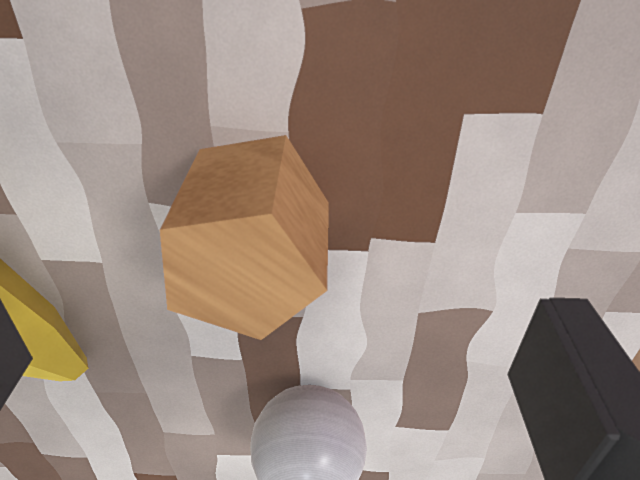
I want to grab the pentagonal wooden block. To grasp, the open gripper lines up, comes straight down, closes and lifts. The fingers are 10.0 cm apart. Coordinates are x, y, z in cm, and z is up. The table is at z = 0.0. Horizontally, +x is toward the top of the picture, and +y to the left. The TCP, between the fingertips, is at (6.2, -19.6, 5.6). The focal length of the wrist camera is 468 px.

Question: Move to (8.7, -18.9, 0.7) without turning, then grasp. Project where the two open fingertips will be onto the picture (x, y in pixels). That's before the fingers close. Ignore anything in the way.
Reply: (52, 106) and (456, 119)

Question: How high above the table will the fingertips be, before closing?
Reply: 0.7 cm

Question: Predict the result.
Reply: A finger catches its edge, and pushes it aside.

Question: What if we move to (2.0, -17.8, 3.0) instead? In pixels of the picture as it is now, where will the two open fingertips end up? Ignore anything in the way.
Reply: (59, 352) and (395, 363)

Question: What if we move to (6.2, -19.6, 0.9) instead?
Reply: (105, 196) and (467, 207)

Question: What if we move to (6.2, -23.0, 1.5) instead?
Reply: (225, 209) and (603, 221)

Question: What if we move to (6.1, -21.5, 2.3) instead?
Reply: (161, 230) and (556, 242)

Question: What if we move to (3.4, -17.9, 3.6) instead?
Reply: (32, 337) and (406, 349)

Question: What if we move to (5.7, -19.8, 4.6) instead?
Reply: (56, 305) and (511, 319)
